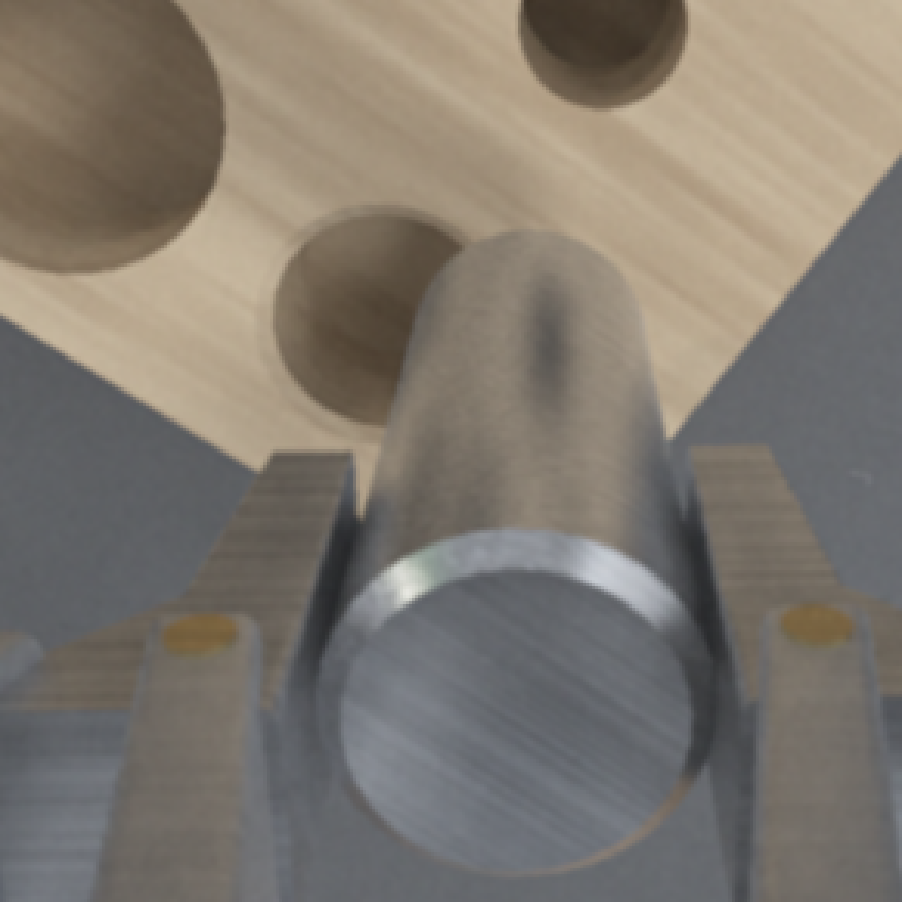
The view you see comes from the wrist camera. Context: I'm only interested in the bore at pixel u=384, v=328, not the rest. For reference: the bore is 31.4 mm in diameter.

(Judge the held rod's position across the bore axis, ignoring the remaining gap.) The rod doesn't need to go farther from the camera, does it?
Yes, it does.
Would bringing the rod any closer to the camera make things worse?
Yes
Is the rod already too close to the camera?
Yes
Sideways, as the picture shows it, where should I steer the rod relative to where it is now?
Further left
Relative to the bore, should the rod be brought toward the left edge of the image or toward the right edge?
It should be brought toward the left edge.
